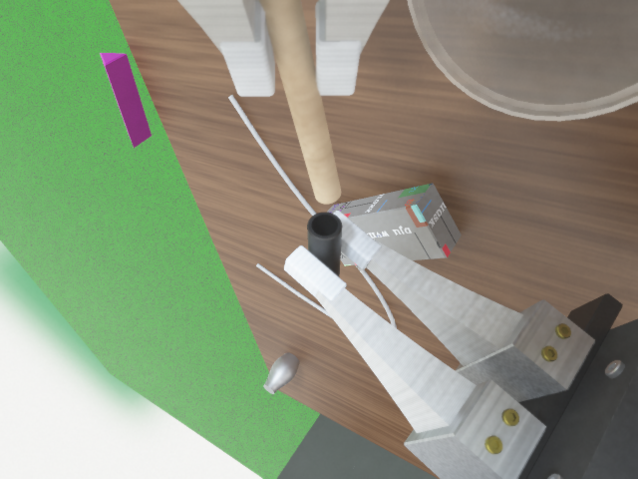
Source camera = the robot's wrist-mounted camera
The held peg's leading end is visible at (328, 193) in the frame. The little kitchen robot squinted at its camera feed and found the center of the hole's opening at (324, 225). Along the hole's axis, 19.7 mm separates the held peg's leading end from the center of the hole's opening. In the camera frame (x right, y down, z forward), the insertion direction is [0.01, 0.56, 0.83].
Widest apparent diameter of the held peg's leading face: 27 px
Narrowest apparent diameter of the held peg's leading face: 21 px
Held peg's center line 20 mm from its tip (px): (313, 133)
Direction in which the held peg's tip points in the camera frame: [0.17, 0.54, 0.82]
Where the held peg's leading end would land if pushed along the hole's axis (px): (327, 238)
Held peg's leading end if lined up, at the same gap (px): (324, 178)
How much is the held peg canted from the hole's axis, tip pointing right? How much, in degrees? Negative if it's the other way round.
9.3
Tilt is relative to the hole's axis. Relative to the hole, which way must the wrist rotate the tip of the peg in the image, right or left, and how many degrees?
Left, 9.3 degrees
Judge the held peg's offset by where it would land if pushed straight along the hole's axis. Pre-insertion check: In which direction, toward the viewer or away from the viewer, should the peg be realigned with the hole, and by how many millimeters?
Away from the viewer, 5 mm
